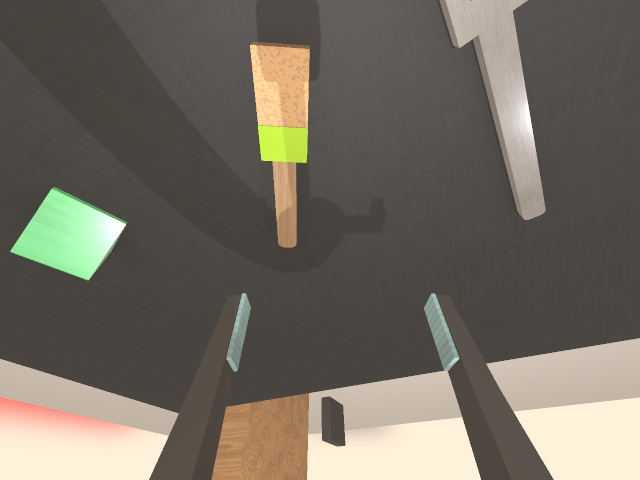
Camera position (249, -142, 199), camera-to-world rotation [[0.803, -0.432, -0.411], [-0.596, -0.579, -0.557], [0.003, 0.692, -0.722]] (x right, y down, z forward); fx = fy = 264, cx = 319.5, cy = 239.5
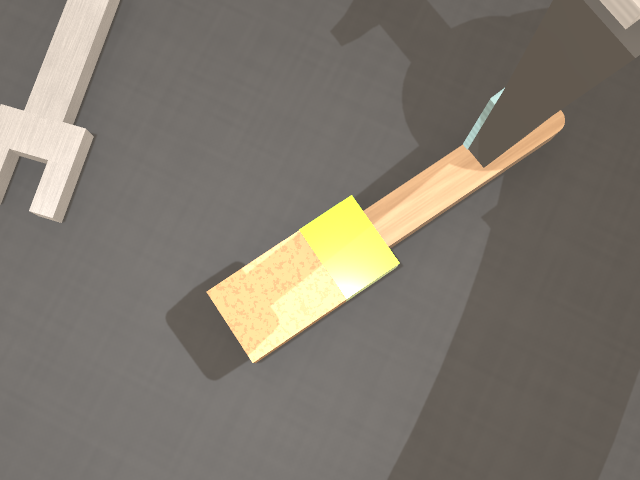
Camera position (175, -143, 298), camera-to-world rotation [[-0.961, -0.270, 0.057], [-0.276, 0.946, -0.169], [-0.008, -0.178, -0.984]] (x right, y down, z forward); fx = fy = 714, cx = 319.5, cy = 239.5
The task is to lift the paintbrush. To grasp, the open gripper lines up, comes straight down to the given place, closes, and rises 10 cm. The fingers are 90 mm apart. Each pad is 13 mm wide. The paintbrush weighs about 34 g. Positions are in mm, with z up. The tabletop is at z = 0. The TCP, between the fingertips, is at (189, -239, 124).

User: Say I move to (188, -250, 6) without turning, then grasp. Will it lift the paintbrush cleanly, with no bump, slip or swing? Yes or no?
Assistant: No
